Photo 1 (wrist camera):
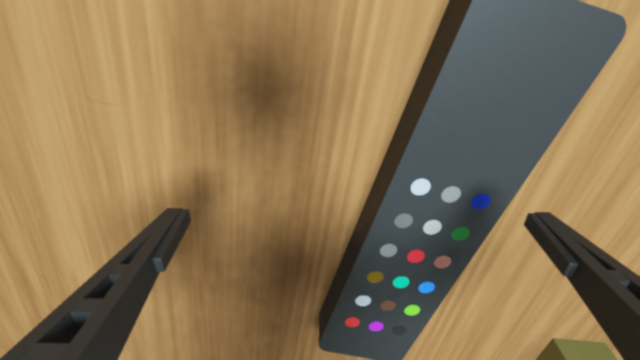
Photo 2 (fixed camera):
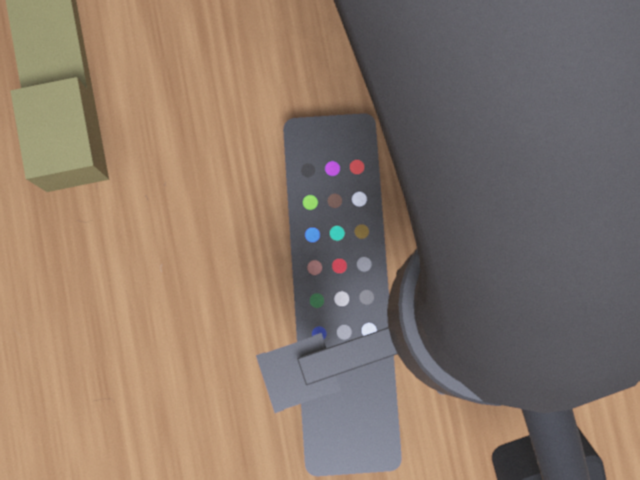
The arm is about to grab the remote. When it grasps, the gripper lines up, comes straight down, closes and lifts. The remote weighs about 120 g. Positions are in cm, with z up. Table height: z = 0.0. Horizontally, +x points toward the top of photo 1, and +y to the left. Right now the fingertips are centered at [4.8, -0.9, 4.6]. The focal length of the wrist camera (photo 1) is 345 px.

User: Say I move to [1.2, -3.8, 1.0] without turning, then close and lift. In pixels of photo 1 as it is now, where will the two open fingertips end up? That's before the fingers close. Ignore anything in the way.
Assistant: [302, 231] and [525, 233]

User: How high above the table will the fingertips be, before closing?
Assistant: 1.0 cm

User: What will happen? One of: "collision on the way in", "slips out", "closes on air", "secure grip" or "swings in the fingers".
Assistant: secure grip

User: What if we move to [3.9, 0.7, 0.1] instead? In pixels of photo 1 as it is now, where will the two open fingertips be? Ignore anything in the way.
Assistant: [191, 166] and [424, 168]

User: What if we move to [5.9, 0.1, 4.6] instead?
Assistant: [146, 180] and [501, 183]

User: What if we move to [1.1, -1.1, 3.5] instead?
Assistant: [224, 277] and [484, 280]

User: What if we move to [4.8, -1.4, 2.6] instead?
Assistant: [223, 179] and [510, 181]

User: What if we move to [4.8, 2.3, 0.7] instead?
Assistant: [140, 152] and [390, 155]
